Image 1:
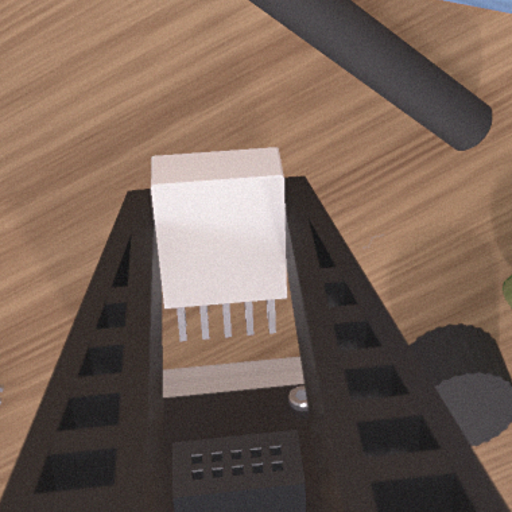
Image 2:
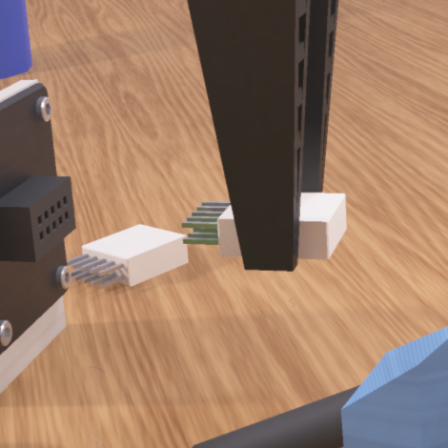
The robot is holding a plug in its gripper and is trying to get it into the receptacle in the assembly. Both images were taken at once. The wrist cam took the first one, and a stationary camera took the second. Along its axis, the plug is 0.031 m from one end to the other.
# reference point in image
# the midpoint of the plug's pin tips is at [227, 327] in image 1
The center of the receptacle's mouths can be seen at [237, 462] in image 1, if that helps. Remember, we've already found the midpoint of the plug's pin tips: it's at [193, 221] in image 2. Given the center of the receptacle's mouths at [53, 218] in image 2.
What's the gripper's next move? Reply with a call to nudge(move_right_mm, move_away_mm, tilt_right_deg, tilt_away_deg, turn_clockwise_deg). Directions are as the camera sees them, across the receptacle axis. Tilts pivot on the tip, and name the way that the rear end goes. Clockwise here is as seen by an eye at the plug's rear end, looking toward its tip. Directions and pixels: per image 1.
nudge(-0.1, 0.0, 0, 0, 0)

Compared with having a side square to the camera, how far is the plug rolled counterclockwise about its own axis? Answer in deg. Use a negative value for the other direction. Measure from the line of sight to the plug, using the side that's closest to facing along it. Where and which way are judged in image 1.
1
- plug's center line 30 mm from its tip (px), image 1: [216, 170]
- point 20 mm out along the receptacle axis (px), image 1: [230, 380]
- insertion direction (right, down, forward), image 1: [0.02, 0.84, 0.54]
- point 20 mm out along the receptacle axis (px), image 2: [140, 220]
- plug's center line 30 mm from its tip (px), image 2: [333, 225]
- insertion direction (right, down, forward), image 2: [-0.96, -0.03, 0.29]
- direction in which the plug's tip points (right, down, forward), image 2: [-0.96, -0.04, 0.29]
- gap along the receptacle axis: 31.8 mm
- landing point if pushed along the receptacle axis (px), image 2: [53, 218]
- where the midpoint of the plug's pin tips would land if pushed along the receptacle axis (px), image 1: [237, 462]
